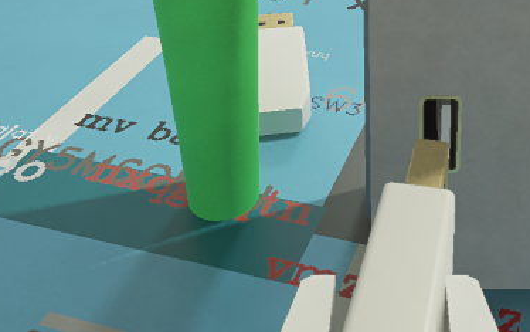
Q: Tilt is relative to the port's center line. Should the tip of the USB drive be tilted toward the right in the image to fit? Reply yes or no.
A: no
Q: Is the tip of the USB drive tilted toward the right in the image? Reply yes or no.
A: yes
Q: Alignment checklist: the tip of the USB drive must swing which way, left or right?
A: left
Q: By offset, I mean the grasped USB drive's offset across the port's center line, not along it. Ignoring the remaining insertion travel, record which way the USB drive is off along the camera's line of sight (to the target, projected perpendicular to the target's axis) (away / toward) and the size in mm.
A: Toward, 1 mm
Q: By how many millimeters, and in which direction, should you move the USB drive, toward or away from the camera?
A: 1 mm away from the camera
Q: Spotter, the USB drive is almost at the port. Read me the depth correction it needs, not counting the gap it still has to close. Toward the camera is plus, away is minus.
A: -1 mm
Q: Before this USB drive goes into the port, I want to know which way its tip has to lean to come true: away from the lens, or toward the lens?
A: Toward the lens
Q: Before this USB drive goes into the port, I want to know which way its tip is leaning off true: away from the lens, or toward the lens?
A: Away from the lens
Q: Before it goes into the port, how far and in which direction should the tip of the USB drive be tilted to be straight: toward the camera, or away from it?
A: 2° toward the camera
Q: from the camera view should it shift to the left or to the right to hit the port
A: to the right
